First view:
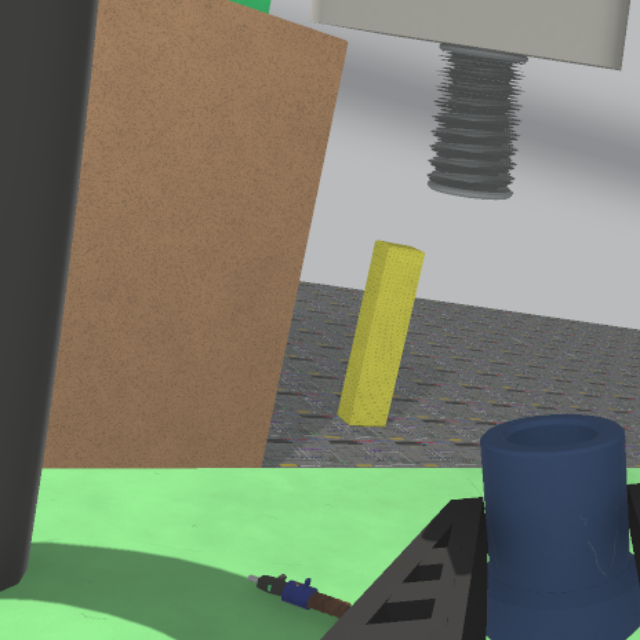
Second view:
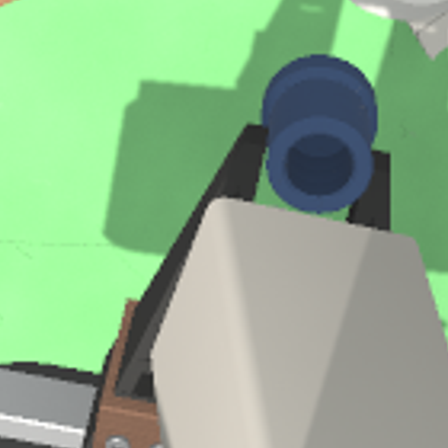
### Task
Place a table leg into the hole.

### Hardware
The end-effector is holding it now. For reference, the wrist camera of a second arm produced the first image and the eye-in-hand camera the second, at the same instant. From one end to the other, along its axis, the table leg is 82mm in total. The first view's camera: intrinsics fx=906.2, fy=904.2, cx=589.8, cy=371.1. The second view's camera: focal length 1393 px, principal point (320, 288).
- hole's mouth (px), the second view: (319, 167)
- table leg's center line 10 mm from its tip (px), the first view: (479, 101)

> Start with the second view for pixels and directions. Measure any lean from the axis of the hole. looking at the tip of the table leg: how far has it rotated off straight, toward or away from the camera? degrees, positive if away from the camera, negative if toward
-8.8°
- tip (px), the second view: (268, 232)
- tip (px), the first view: (469, 192)

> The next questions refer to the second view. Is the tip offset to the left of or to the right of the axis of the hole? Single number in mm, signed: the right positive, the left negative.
-7.4

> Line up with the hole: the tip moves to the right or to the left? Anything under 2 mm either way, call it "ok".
right
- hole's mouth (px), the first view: (552, 431)
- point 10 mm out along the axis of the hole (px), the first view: (547, 349)

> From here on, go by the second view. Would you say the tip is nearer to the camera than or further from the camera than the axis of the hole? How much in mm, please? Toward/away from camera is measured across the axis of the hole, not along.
nearer, 3.0 mm

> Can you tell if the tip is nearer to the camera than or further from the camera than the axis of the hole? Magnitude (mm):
nearer, 3.0 mm
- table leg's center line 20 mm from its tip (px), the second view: (287, 324)
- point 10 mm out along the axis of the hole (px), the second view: (319, 195)
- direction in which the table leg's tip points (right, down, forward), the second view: [-0.15, -0.63, 0.76]
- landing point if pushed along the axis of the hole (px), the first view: (487, 432)
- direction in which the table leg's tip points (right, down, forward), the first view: [-0.14, 0.94, 0.31]
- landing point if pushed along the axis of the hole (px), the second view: (273, 148)

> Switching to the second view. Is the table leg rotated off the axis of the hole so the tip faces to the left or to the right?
left

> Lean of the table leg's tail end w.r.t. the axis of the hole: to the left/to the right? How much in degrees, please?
right, 9.1 degrees

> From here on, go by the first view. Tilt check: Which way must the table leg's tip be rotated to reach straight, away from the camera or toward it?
The tip must be rotated 7.4° toward the camera.

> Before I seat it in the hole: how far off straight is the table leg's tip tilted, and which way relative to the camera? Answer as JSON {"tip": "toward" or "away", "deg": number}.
{"tip": "away", "deg": 7.4}
